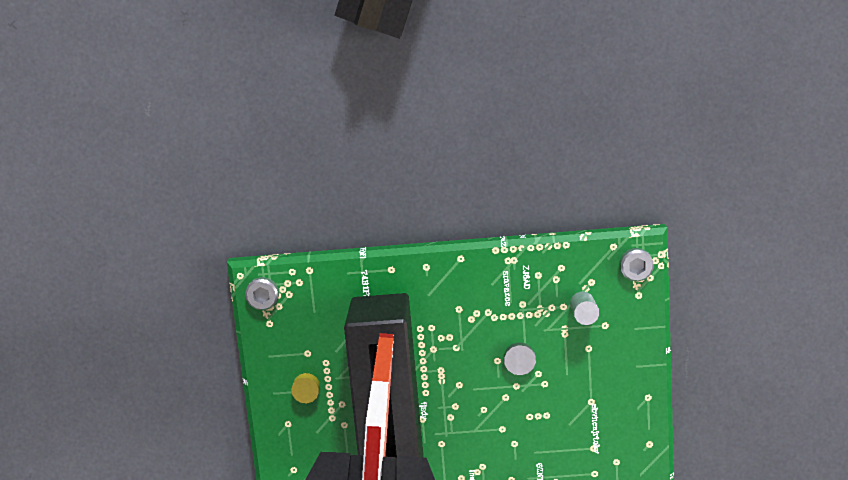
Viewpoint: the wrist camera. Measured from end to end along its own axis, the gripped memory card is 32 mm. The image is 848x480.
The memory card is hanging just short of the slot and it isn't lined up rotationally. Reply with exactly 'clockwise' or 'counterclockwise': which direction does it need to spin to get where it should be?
counterclockwise

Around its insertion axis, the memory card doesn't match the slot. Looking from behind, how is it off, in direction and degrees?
Clockwise by 9°

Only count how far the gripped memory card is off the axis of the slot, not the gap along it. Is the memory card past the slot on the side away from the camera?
No

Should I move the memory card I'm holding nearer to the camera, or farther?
I should move it farther.

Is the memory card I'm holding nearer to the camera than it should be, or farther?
It's nearer than it should be.
